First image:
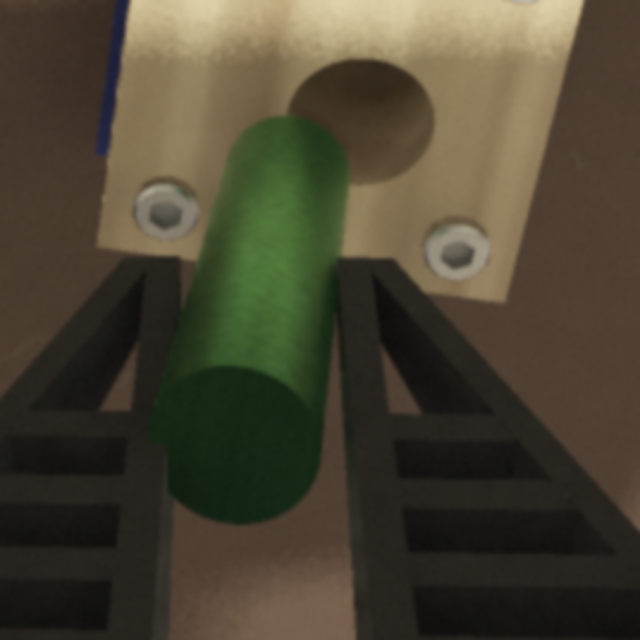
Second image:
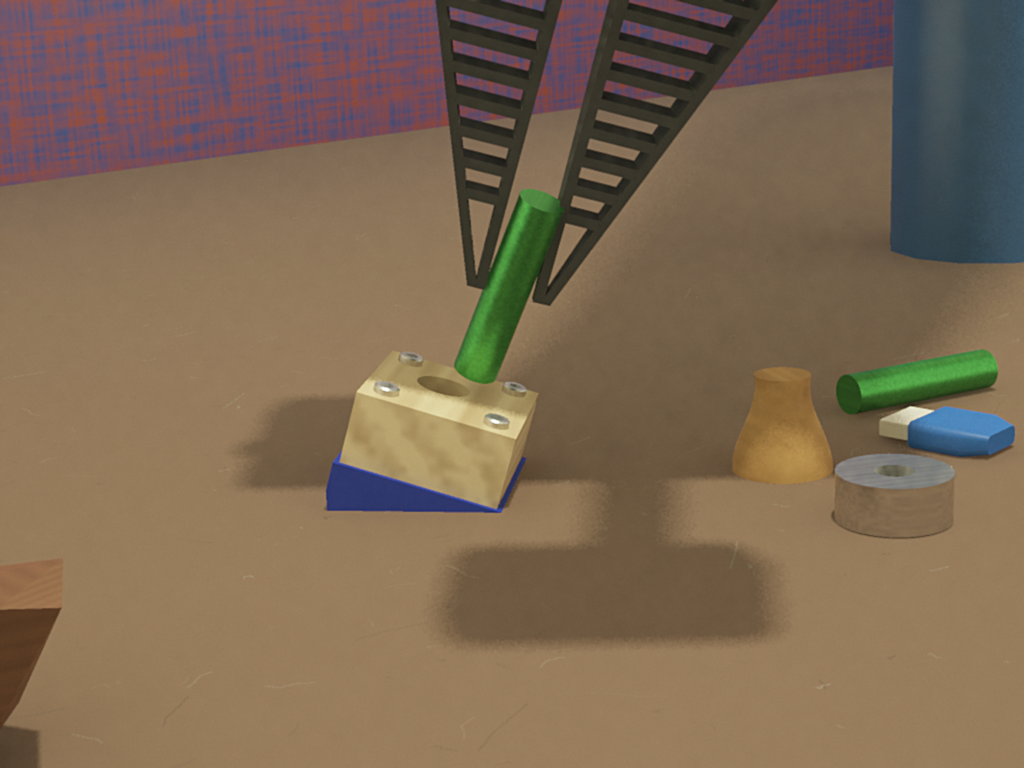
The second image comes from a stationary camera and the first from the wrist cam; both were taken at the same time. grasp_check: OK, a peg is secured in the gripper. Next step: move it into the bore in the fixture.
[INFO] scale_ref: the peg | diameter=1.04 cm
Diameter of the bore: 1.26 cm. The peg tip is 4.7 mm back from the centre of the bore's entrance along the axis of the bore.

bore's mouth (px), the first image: [360, 122]
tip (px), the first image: [287, 174]
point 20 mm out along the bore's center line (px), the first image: [375, 262]
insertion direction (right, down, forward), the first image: [0.06, -0.42, 0.90]
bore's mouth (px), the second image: [443, 386]
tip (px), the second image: [475, 370]
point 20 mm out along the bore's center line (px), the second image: [464, 304]
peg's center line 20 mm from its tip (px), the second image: [503, 298]
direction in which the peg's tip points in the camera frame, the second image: [-0.33, 0.82, 0.47]
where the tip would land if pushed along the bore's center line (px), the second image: [470, 389]
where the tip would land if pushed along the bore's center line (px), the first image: [286, 144]

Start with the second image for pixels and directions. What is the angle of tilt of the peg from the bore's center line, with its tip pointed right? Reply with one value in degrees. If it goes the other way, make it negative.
-5.8

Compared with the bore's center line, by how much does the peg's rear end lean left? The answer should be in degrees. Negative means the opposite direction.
-5.8

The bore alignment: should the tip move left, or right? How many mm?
6.1 mm left

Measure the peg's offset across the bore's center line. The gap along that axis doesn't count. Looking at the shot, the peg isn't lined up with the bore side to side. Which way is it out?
Right

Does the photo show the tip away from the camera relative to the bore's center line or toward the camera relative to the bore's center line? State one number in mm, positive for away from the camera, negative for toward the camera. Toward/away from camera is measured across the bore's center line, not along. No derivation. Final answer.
2.5

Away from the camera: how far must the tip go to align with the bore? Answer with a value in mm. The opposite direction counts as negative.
-2.5

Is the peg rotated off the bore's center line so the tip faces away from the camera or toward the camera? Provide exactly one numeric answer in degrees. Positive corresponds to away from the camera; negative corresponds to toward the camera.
11.9

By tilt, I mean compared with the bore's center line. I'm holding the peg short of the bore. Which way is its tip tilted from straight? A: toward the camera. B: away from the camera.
B
